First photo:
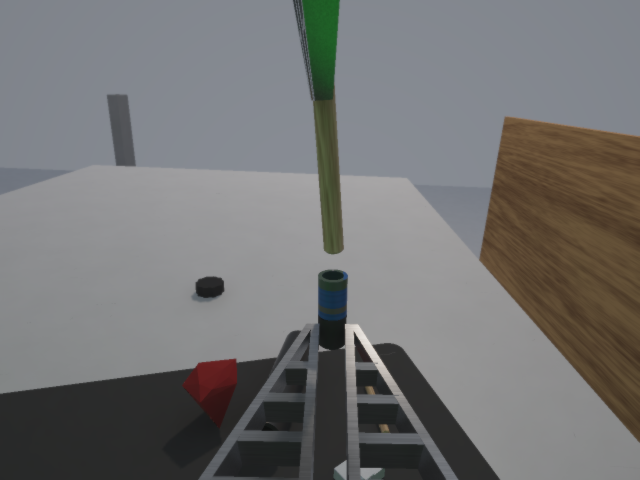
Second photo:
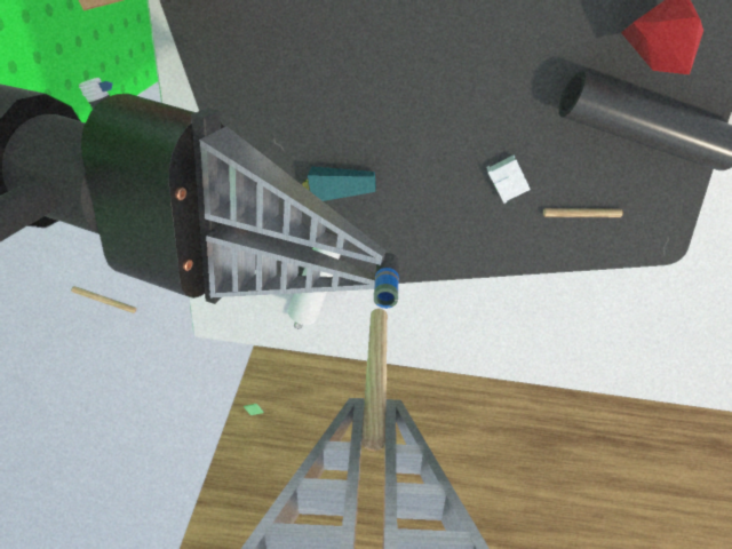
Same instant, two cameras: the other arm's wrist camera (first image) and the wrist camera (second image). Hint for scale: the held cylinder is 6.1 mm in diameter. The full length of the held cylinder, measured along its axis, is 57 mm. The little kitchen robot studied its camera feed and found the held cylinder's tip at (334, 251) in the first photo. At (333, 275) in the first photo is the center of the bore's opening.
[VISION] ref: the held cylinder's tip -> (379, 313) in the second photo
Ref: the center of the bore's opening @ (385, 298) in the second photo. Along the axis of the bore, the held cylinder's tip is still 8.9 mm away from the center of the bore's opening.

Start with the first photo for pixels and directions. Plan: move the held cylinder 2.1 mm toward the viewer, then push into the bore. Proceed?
No. That move goes the wrong way. Swing the held cylinder's back end 4 degrees to the right, pivoting on its tip. Move the held cylinder 2.1 mm away from the viewer. Then push it straight in.
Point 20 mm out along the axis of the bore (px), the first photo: (334, 214)
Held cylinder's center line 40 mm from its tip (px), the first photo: (325, 114)
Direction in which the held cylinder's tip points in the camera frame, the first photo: [0.06, 0.94, 0.33]
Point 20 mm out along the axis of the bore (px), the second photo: (383, 335)
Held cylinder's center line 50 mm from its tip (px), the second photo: (374, 424)
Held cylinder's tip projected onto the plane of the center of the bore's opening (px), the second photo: (380, 298)
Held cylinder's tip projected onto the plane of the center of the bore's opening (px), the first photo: (333, 278)
